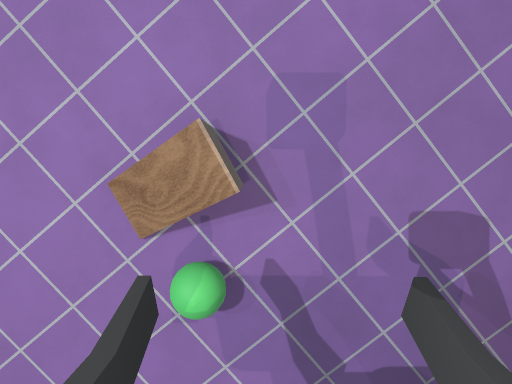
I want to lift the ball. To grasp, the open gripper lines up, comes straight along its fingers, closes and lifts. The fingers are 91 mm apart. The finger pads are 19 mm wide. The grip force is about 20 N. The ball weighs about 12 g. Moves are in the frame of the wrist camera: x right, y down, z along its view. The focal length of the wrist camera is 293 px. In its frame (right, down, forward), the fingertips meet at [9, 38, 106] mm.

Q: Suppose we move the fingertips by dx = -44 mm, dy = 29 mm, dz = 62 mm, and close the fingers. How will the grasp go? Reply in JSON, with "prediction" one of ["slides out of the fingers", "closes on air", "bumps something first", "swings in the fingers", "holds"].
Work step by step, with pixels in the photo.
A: Open fingertips: [115, 309] and [274, 310]
Their height above the table: 28 mm
Way in: clear.
The fingers overlap it by 4 mm from their tips.
They meet a corner or a slope.
That's too steep for friction to hold.
Answer: {"prediction": "slides out of the fingers"}
